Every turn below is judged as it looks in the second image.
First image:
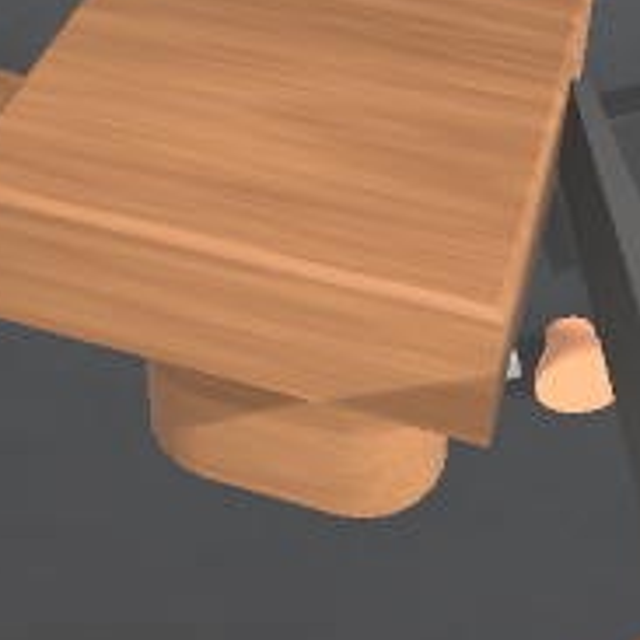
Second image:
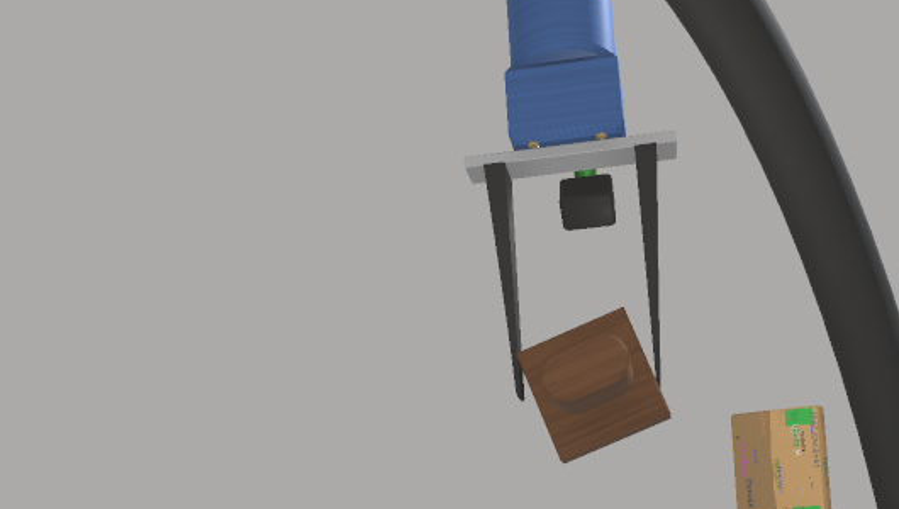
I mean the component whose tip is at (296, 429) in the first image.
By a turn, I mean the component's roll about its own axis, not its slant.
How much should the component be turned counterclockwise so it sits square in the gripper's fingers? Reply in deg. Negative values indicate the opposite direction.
-18

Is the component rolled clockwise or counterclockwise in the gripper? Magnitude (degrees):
counterclockwise, 18°

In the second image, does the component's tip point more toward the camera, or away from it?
toward

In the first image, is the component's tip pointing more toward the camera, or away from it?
away
